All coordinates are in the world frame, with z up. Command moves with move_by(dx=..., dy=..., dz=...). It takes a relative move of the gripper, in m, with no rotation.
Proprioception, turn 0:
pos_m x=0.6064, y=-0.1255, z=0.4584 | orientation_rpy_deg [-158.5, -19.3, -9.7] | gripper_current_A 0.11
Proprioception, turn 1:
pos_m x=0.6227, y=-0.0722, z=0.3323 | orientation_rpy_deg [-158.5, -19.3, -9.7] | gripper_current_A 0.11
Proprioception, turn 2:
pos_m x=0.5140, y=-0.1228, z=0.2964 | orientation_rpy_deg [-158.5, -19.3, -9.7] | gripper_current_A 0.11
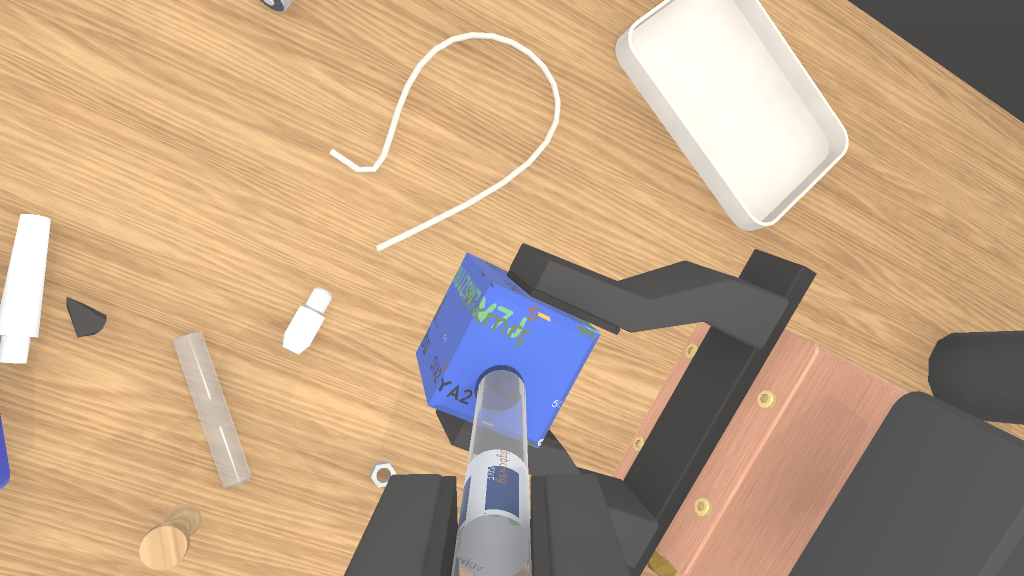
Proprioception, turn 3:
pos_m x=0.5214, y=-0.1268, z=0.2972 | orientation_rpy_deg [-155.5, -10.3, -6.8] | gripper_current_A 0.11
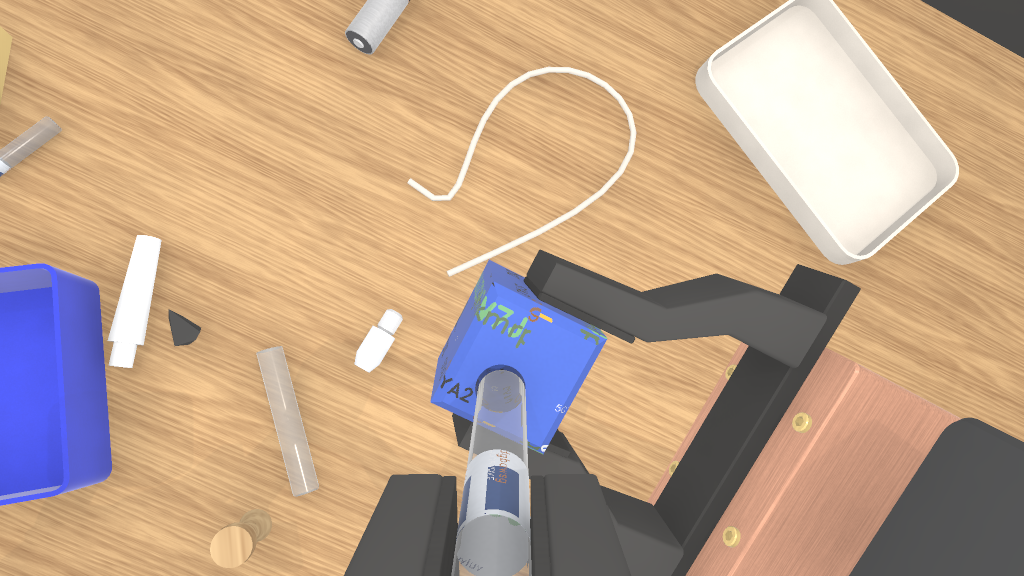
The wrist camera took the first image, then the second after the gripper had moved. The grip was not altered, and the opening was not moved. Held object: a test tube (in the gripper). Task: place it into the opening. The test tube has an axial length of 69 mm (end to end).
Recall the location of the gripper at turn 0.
x=0.6064, y=-0.1255, z=0.4584
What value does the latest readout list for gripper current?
0.11 A
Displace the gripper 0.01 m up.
move_by(dx=0.0000, dy=0.0000, dz=0.0100)
